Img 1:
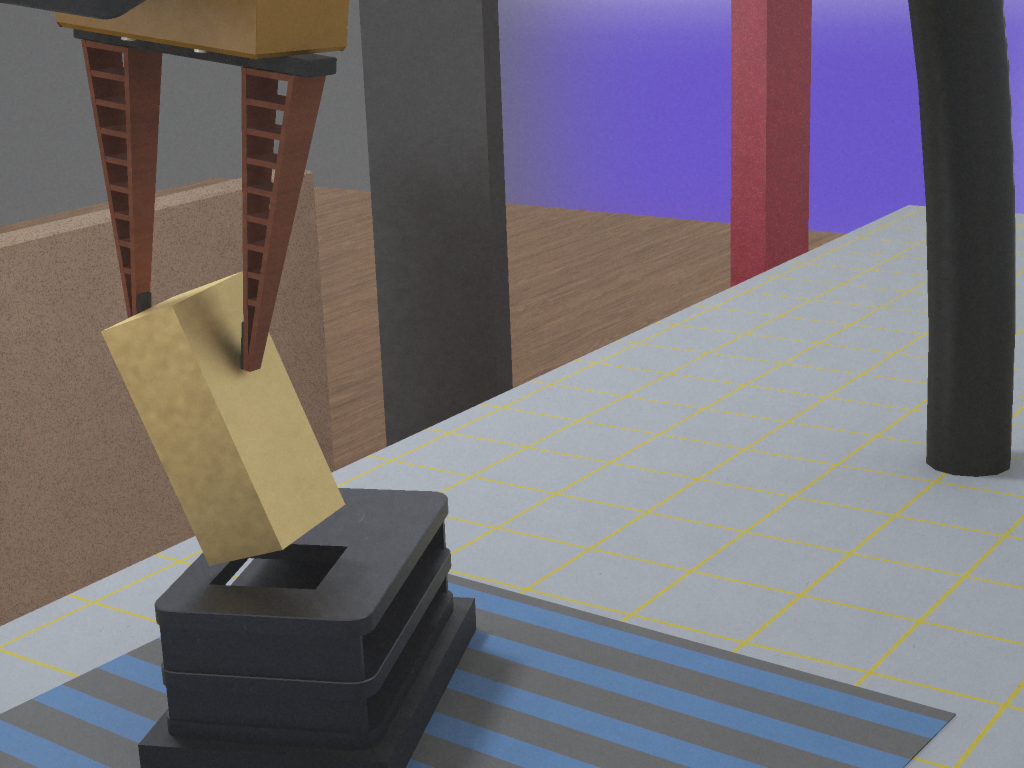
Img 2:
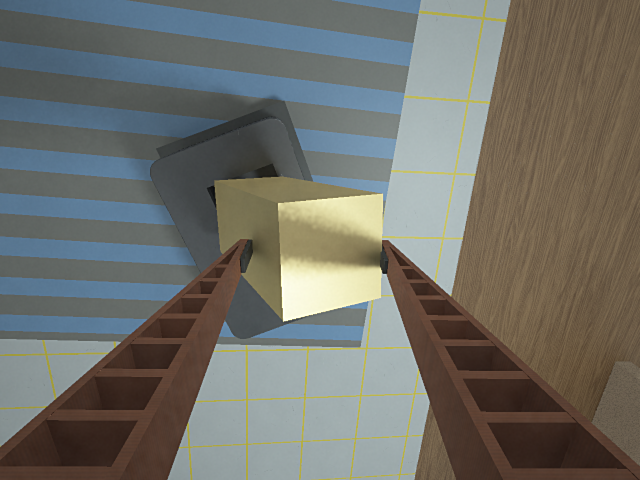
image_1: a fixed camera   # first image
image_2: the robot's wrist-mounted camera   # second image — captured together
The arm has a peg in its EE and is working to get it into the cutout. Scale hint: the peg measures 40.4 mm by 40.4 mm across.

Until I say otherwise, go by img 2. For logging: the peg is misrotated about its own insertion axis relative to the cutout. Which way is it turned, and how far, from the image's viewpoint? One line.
clockwise 20 degrees
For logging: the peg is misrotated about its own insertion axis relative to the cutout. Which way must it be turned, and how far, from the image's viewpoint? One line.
counterclockwise 20 degrees
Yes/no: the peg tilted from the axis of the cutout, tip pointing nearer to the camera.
No
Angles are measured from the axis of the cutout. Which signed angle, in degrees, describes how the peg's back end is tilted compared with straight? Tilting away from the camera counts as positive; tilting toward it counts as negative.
-11°
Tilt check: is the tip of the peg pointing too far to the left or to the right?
left
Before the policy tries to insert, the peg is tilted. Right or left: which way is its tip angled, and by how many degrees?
Left, 18 degrees
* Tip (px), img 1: (277, 534)
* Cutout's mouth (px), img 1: (280, 564)
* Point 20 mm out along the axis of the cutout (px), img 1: (276, 517)
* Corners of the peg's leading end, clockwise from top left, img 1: (209, 565), (273, 521), (345, 504), (282, 549)
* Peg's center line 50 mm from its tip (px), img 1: (224, 418)
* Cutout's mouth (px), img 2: (253, 207)
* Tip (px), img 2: (252, 213)
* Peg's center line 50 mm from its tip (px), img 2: (283, 229)
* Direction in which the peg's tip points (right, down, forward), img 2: [-0.45, -0.20, 0.87]
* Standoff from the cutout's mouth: 0.0126 m
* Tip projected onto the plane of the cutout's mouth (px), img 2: (253, 207)
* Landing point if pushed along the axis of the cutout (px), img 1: (280, 564)
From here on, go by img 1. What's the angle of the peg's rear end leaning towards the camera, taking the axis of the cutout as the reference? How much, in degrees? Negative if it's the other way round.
-9
